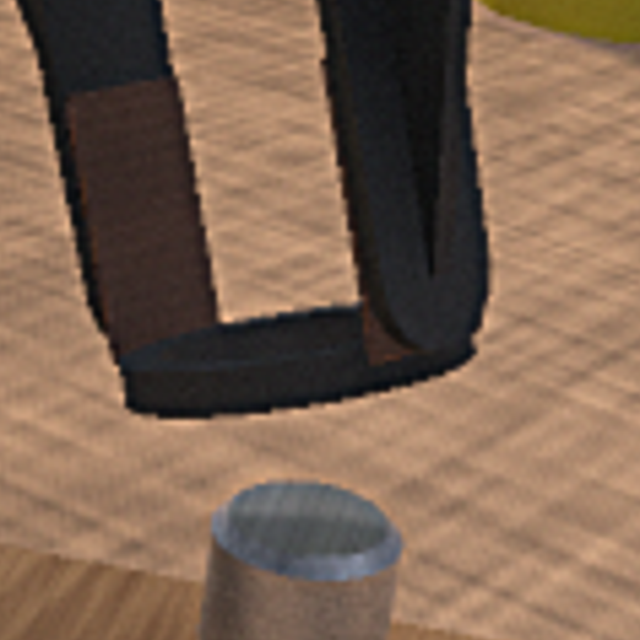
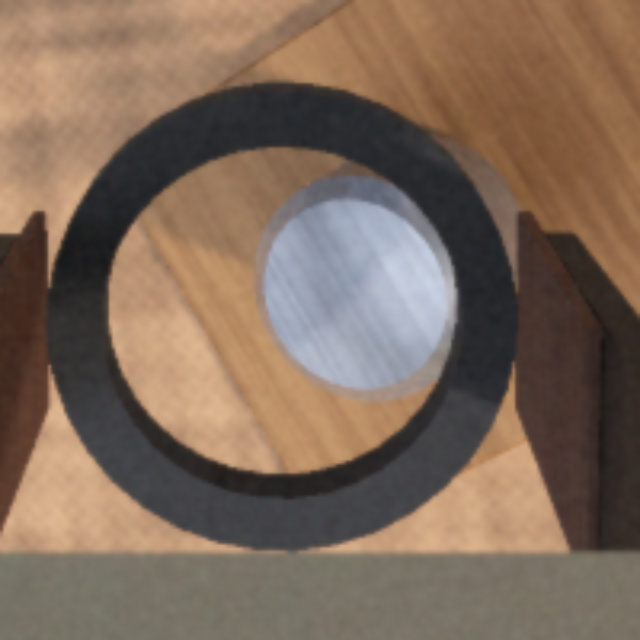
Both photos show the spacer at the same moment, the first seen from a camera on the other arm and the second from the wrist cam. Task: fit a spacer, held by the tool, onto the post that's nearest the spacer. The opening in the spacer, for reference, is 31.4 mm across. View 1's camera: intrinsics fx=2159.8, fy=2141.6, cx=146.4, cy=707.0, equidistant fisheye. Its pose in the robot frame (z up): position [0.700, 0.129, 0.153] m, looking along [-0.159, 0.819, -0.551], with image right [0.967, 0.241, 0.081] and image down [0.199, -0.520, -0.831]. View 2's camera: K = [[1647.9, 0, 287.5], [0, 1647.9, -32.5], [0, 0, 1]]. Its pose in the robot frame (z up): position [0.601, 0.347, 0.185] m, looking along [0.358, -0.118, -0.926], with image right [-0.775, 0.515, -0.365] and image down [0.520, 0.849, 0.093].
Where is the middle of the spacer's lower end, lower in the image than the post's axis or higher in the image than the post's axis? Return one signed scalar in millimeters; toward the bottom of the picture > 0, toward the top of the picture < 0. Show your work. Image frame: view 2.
Leading end at (282, 306), post at (353, 294)
Gap along the axis ≈ 19.9 mm
Pushed straight on, it lands at (354, 250)
Its miss has a component of 44.4 px toward the top of the picture
Scale that way ≈ 9.64 px/mm
Offset = 44.4 / 9.64 = 4.6 mm
=> -4.6

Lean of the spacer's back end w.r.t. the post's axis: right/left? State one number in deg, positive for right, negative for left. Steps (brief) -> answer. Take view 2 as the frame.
Leading end at (282, 306)
10 mm back along its center line: (282, 342)
If it were straight, that would be at (238, 339)
The difference has a component of 40.9 px right
At about 11.08 px/mm, that's 40.9 / 11.08 = 3.7 mm
Its back end leans asin(3.7 / 10) = 22° that way, so its leading end points left
=> 22

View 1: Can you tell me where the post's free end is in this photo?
(309, 517)

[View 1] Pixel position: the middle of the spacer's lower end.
(301, 378)

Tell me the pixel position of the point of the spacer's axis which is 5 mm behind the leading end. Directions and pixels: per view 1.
(294, 336)

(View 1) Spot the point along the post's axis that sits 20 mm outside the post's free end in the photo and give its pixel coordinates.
(329, 369)

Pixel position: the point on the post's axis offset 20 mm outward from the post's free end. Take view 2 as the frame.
(280, 355)

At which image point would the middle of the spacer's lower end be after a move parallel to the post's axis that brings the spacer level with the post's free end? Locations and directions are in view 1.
(282, 527)

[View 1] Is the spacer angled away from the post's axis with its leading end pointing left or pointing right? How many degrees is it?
16° right
